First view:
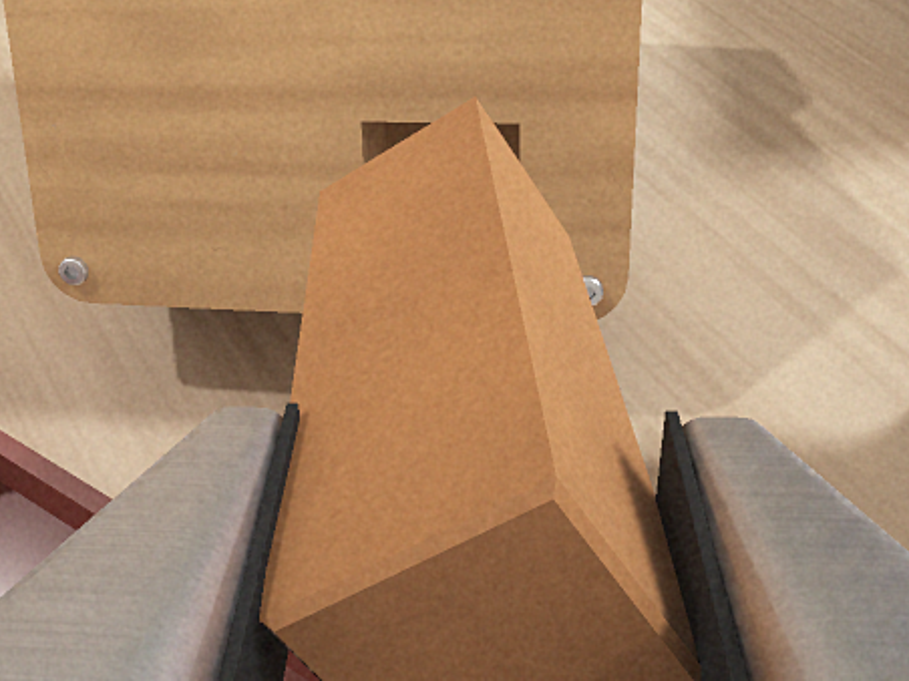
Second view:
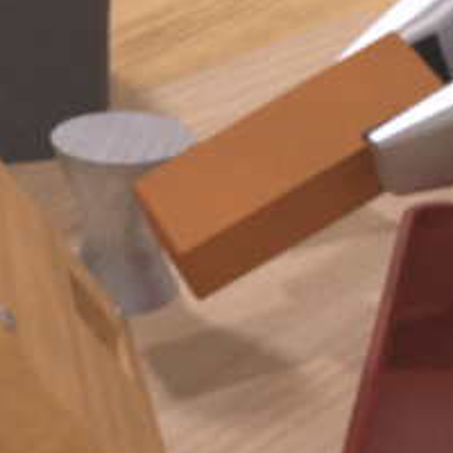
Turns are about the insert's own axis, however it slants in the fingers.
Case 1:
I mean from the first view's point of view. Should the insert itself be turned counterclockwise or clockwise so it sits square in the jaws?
clockwise
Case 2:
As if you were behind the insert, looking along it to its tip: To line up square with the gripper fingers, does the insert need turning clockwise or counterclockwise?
clockwise
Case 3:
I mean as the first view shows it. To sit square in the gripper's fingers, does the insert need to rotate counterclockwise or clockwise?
clockwise
